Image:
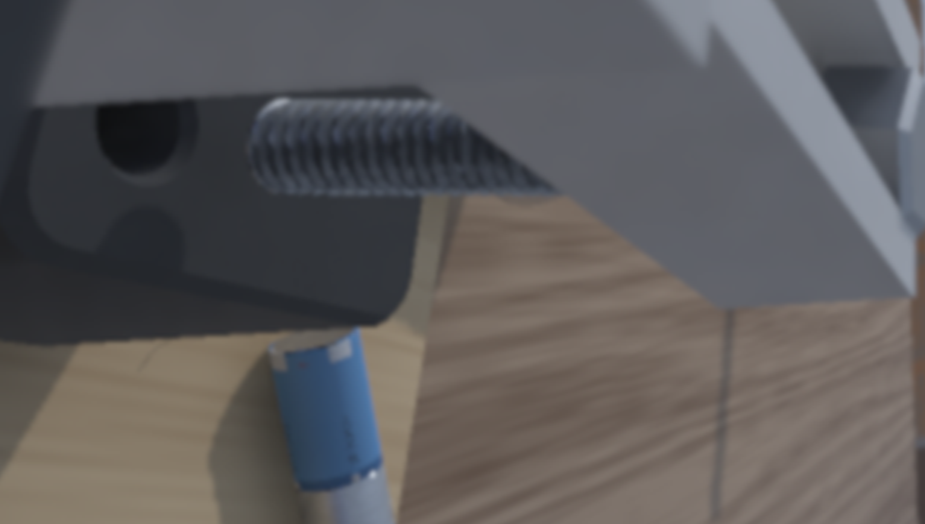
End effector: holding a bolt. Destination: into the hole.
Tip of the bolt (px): (279, 146)
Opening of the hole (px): (149, 122)
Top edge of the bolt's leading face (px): (279, 99)
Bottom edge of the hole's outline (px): (152, 175)
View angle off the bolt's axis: 53°
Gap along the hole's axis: 8.0 mm
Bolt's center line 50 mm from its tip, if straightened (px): (681, 123)
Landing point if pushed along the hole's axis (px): (214, 149)
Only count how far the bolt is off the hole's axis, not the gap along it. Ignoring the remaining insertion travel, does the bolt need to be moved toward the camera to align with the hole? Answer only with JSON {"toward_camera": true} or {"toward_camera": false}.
{"toward_camera": true}
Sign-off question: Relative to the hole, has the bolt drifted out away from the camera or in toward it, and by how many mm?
Out away from the camera, 9.7 mm
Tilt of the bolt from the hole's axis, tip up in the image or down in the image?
Up
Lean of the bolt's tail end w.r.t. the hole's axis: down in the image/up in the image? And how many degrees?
Down, 4°
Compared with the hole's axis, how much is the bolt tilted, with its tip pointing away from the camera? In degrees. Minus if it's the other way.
+2
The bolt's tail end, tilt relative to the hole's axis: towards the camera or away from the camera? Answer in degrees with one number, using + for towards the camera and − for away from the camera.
+2
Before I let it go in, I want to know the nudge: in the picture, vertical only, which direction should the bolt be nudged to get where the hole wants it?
Up
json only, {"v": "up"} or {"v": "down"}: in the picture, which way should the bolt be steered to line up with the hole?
{"v": "up"}
